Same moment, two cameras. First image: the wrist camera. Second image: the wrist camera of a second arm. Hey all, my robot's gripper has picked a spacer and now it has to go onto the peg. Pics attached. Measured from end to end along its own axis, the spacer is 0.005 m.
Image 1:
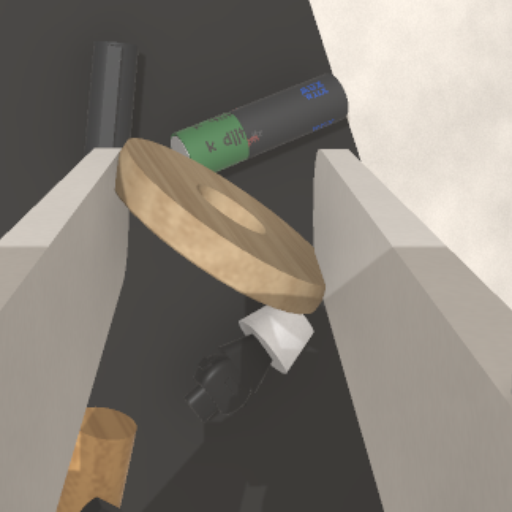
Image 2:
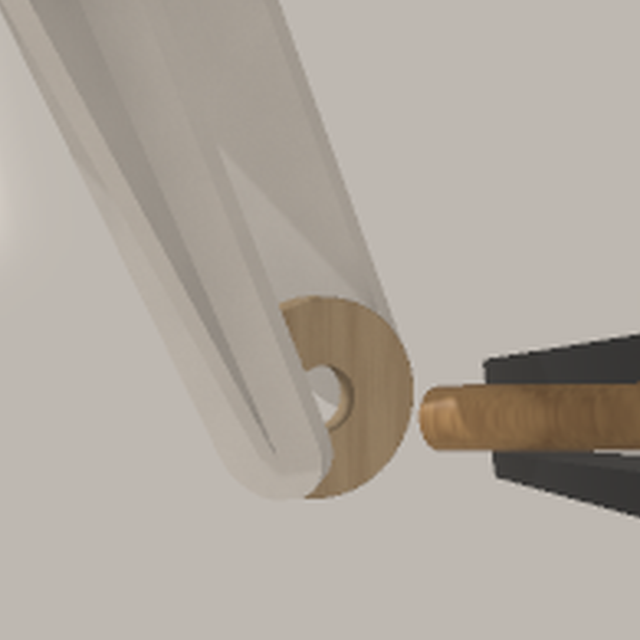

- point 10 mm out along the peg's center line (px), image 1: (117, 359)
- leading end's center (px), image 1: (212, 237)
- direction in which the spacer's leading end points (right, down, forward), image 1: [-0.55, 0.83, 0.12]
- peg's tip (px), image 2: (440, 418)
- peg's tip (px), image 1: (104, 422)
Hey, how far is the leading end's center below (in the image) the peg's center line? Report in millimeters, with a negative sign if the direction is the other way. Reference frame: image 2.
-3.9
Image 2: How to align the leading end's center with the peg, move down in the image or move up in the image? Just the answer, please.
down
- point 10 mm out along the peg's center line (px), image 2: (386, 420)
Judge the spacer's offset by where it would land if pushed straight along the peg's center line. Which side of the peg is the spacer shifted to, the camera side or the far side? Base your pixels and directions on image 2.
The far side, 9.0 mm.
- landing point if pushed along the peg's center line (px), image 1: (169, 433)
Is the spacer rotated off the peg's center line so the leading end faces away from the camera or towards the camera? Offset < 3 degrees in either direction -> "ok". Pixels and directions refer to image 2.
towards
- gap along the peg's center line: 30.7 mm
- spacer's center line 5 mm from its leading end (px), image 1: (231, 208)
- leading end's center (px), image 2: (324, 399)
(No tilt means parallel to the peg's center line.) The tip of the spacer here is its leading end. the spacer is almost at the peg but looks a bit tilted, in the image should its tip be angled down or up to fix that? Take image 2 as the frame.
its tip should be angled up.
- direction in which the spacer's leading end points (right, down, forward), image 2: [0.24, 0.11, -0.97]
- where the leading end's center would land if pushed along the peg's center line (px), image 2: (476, 391)
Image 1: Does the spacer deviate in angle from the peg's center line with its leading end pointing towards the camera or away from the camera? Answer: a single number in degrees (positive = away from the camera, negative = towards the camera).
0
